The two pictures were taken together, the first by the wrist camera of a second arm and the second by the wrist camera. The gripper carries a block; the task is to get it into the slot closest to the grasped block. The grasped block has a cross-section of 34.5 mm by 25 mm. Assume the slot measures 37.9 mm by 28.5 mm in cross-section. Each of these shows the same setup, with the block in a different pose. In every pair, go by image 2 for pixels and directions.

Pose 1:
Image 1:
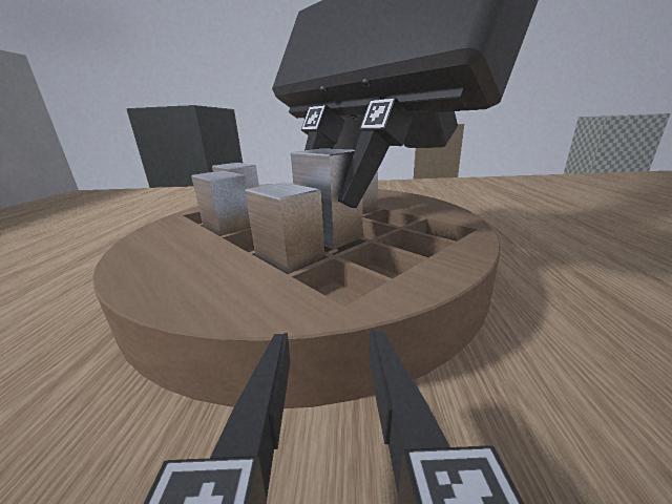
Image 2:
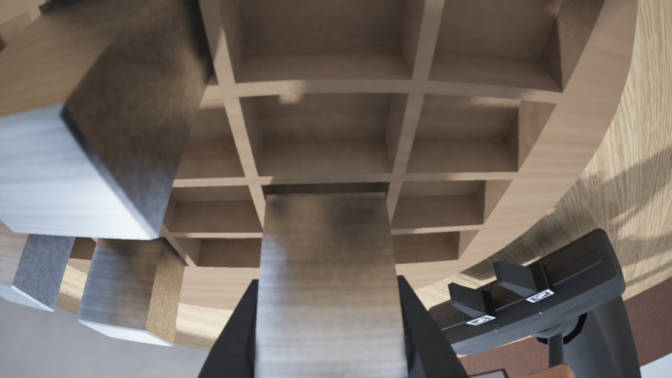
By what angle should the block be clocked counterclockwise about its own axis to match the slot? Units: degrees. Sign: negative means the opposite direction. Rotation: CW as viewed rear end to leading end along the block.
0
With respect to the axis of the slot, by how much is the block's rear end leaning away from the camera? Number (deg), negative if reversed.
0
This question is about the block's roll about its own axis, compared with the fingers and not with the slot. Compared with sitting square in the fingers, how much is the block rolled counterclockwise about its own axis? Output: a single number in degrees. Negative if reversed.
0
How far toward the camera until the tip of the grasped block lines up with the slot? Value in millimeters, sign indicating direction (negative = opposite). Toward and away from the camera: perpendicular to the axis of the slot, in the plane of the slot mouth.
0.0
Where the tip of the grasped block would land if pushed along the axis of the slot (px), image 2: (326, 210)
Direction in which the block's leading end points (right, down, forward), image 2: [-0.04, -0.80, 0.60]

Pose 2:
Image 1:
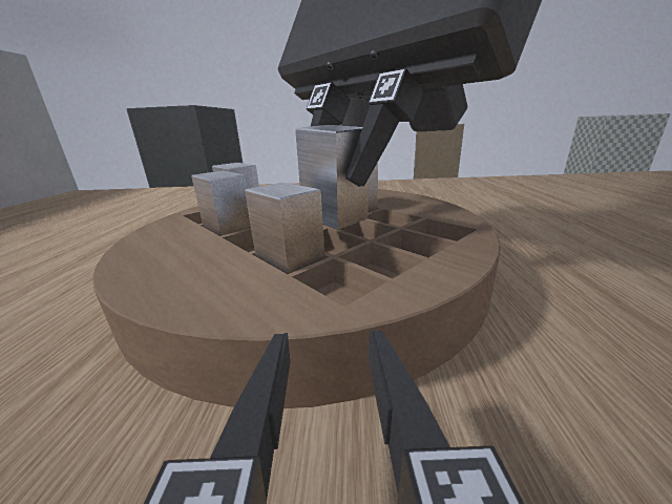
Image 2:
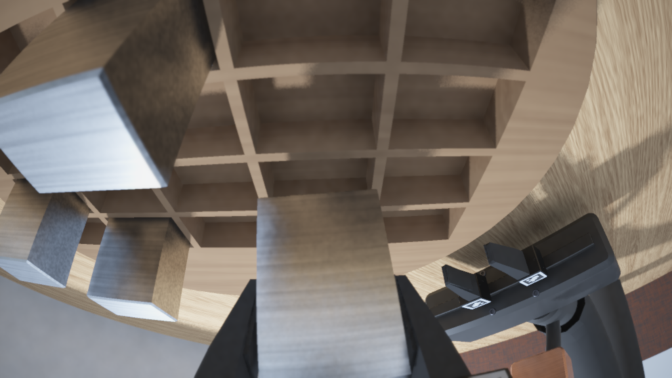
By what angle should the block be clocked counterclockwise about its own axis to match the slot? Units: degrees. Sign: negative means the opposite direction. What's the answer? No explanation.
1
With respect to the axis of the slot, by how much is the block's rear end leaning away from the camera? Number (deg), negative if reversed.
2
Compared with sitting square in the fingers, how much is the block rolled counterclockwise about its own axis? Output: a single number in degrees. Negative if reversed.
0
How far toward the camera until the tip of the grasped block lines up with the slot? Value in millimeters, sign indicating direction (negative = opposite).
-4.2
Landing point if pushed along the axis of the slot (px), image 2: (318, 178)
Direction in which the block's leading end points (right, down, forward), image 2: [-0.10, -0.82, 0.57]

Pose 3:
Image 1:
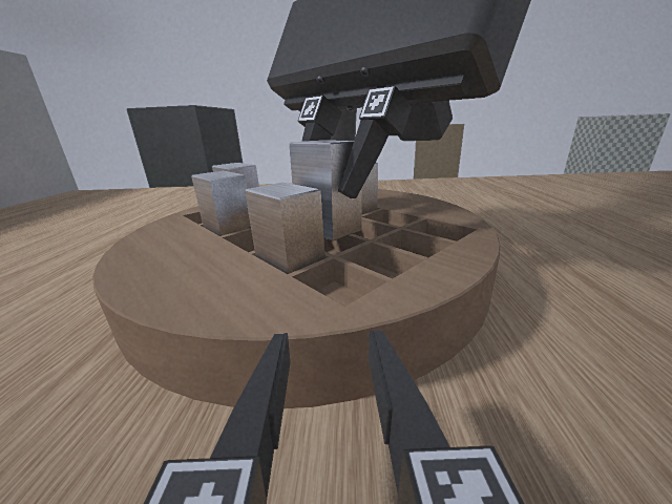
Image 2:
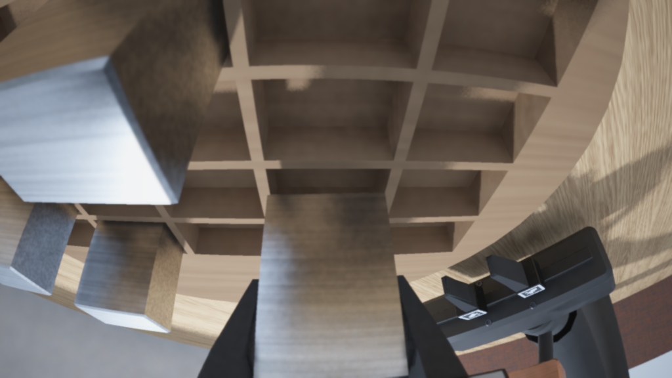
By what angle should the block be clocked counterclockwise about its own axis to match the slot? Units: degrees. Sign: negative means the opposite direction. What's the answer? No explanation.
-2
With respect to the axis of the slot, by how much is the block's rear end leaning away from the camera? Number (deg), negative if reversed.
-2
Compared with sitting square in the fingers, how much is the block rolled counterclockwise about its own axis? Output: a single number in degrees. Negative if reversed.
0
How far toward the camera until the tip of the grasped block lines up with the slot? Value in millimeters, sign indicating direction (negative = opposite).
0.9
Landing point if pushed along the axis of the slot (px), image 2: (326, 197)
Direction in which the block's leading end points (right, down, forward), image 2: [-0.03, -0.79, 0.62]
